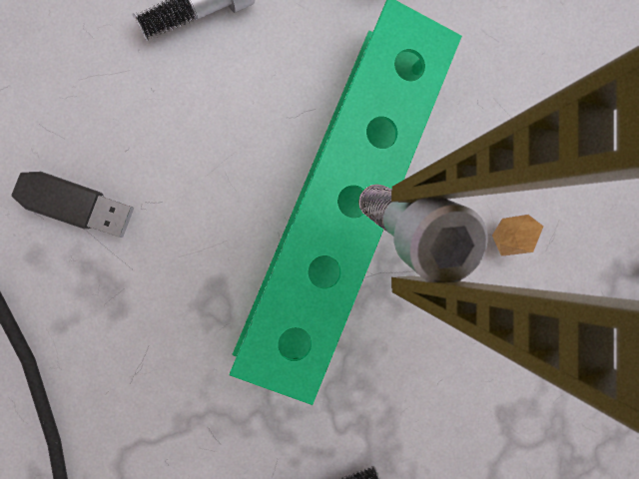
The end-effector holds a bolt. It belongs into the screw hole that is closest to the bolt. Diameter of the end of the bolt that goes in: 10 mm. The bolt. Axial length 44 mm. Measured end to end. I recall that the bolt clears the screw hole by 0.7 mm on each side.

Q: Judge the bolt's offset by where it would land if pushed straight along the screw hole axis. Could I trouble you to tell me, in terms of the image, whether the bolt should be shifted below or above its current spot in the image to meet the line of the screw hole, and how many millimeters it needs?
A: Above, 2 mm

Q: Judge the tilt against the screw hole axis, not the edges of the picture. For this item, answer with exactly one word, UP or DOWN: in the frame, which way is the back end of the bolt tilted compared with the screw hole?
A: DOWN

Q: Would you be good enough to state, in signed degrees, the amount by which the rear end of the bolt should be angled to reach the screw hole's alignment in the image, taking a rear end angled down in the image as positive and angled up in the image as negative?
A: -16.2°

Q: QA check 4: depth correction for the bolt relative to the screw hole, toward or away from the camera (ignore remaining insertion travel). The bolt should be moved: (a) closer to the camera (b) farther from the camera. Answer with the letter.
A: b

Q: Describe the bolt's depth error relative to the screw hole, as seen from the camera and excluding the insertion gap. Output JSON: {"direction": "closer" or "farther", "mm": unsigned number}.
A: {"direction": "closer", "mm": 1}

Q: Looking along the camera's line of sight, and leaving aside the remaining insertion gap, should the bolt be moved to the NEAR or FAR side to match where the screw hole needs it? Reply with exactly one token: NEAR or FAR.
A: FAR
